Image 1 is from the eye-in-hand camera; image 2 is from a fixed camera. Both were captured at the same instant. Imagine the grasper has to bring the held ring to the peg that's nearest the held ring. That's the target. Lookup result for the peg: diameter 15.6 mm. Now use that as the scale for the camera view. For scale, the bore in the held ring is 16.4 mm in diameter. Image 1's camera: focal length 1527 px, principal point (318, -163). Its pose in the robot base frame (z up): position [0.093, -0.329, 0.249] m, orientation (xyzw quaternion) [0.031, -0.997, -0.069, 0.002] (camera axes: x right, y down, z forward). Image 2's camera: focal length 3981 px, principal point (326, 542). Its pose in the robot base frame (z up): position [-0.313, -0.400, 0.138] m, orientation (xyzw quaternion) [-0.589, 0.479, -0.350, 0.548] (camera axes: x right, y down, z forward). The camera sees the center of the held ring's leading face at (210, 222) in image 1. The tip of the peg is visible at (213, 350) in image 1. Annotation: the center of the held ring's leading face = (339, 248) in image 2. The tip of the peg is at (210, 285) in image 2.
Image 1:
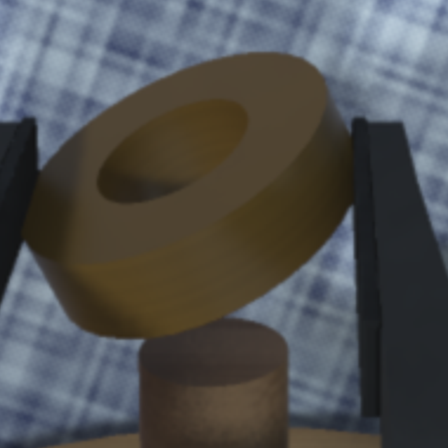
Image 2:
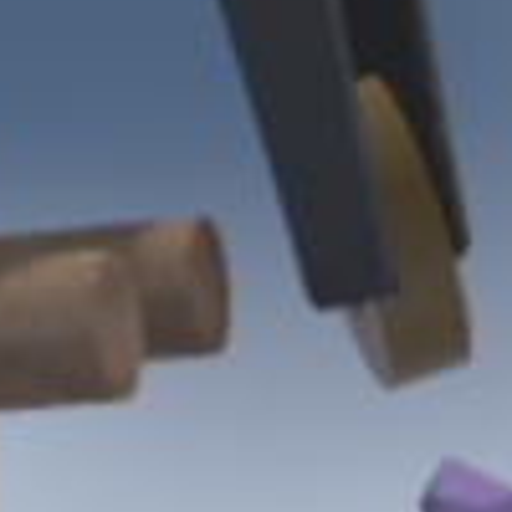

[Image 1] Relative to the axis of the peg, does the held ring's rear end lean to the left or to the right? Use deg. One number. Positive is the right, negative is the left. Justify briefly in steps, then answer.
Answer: Leading end at (210, 222)
10 mm back along its center line: (169, 143)
If it were straight, that would be at (209, 127)
The difference has a component of 39.8 px to the left
At about 10.11 px/mm, that's 39.8 / 10.11 = 3.9 mm
Its rear end leans asin(3.9 / 10) = 23° that way, so its leading end points to the right
=> -23
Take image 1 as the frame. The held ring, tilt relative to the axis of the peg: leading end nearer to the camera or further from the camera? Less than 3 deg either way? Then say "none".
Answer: Further
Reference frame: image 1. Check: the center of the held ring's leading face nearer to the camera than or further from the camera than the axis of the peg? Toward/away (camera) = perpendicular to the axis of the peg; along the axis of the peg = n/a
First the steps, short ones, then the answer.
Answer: Image 1: leading end at (210, 222), peg at (213, 350)
Image 2: leading end at (339, 248), peg at (210, 285)
Let g be the gap along the axis, d the offset away from image 1's camera, and s the offset to the right in image 1
s ≈ -0.2 mm
In image 1 it looks 12.2 mm out along the axis: 0.9 g + 0.44 d = 12.2
In image 2 it looks -2.7 mm across the axis (down is positive): 0.99 d + 0.16 s = -2.7
Solving: g = 14.9 mm, d = -2.7 mm
=> Nearer
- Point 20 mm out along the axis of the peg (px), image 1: (211, 165)
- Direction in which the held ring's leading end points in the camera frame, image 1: [0.38, 0.87, 0.32]
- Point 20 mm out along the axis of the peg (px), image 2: (386, 269)
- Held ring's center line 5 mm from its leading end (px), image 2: (382, 234)
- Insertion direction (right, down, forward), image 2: [-0.97, 0.07, 0.25]
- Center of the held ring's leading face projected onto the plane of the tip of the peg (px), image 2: (207, 260)
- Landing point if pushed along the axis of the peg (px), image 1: (211, 362)
